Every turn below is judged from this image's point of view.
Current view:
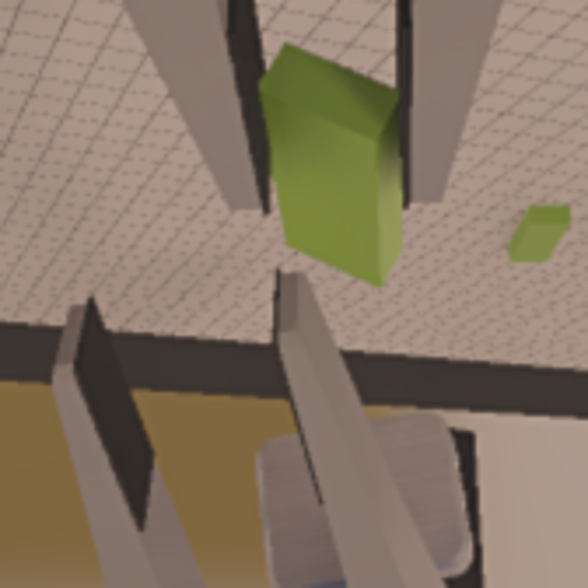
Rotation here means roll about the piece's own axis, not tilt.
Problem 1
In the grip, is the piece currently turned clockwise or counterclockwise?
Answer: clockwise
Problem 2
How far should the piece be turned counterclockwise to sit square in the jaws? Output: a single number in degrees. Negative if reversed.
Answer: 28
